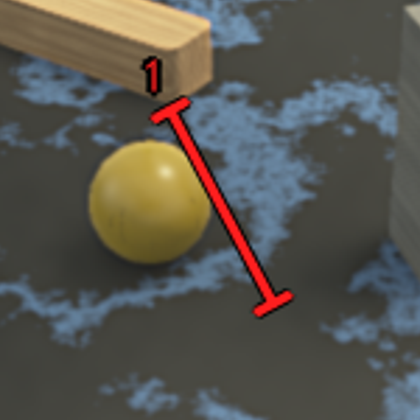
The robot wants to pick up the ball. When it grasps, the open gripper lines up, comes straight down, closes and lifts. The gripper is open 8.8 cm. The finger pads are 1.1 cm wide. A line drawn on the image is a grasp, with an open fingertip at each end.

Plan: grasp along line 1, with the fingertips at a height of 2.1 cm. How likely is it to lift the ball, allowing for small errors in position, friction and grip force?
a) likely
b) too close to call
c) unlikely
c
